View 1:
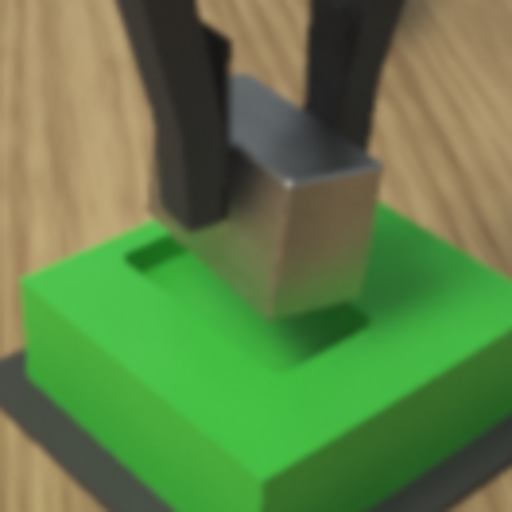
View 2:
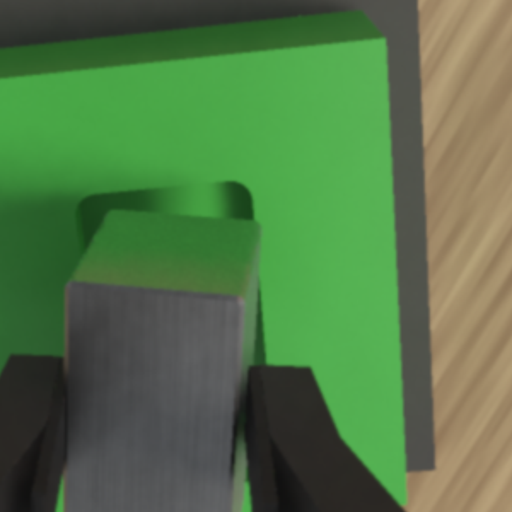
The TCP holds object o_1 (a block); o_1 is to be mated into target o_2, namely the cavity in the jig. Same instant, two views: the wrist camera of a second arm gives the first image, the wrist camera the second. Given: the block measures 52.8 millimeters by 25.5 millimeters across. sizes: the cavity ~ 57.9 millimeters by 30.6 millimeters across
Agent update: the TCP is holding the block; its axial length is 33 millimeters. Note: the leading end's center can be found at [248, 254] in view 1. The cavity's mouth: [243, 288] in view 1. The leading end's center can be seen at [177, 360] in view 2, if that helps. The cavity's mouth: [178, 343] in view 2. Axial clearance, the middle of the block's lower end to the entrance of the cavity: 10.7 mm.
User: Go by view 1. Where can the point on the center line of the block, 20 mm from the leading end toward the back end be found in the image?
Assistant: [259, 176]
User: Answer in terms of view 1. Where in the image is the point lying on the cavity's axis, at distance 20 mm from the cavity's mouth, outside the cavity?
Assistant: [246, 217]
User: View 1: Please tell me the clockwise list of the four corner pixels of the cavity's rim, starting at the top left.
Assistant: [117, 256], [214, 212], [377, 322], [278, 377]
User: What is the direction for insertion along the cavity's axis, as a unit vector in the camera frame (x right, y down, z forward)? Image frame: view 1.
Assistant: [0.02, 0.82, 0.57]
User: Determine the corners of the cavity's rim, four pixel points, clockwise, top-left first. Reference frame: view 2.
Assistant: [72, 196], [251, 178], [276, 480], [111, 492]
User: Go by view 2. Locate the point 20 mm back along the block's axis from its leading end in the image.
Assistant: [160, 414]
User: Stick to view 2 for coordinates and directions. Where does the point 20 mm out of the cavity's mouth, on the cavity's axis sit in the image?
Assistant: [177, 390]
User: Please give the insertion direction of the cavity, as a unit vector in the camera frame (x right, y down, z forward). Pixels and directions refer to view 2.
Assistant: [0.05, -0.34, 0.94]
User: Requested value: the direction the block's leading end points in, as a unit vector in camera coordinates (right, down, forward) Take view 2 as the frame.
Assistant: [0.18, -0.36, 0.92]
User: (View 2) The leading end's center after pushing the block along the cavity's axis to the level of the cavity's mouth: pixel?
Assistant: [178, 336]
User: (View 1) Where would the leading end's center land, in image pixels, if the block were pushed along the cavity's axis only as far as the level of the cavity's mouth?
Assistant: [247, 291]
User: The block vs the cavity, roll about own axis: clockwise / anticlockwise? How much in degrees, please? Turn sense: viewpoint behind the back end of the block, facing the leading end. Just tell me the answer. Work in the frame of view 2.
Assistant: 8 degrees clockwise
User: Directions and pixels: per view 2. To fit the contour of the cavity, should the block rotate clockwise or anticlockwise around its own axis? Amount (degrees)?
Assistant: 8 degrees anticlockwise
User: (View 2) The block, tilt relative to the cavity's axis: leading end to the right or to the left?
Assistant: Right
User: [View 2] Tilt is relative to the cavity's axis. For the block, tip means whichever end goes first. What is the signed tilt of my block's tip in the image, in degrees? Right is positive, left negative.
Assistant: 7°
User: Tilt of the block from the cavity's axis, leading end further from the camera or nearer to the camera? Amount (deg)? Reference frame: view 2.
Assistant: 2 degrees nearer
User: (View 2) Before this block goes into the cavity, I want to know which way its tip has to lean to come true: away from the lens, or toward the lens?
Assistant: Away from the lens
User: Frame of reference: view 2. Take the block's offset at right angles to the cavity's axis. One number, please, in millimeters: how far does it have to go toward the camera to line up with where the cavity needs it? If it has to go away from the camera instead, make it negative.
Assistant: -1 mm
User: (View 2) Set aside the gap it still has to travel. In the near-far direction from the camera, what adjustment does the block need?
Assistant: Move it farther from the camera.
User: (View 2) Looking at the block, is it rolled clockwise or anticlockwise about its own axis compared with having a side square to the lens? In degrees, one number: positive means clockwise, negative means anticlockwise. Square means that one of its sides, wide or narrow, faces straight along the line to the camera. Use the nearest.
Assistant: -13
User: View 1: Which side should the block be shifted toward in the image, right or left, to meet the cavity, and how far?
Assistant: Left, 1 mm
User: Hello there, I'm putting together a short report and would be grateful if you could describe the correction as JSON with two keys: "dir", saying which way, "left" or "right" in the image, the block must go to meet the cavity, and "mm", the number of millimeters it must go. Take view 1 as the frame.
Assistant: {"dir": "left", "mm": 1}
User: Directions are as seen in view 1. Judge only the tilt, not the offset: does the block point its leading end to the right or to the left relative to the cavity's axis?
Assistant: Left
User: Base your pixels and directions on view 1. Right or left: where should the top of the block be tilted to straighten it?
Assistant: left
